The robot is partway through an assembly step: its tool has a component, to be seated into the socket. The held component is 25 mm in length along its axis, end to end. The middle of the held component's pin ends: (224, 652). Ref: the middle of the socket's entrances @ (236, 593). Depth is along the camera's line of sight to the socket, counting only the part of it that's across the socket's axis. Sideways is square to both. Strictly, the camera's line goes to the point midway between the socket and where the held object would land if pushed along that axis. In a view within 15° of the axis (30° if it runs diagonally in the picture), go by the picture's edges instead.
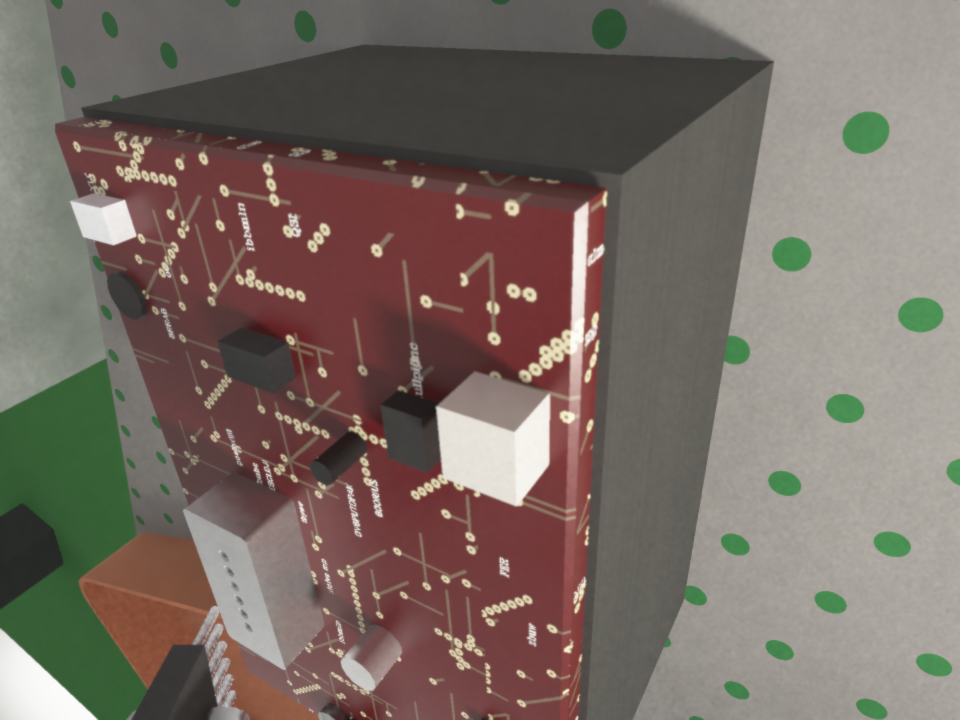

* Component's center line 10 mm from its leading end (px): (200, 705)
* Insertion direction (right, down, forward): [0.52, -0.47, 0.72]
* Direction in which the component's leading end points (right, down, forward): [0.01, -0.38, 0.92]
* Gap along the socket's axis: 0.73 cm
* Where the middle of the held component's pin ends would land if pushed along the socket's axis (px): (258, 619)

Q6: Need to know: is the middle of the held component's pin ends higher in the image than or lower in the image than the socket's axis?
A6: Lower

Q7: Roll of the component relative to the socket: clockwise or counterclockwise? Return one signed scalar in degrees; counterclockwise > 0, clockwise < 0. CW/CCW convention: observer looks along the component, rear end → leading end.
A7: 0.9

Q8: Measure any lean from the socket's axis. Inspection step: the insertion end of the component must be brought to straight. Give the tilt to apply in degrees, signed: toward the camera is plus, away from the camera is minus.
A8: 27.7°

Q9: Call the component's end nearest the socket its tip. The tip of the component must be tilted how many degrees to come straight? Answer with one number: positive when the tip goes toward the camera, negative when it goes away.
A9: +27.7°

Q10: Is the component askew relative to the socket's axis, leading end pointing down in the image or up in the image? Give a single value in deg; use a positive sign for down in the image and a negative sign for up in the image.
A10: -16.9
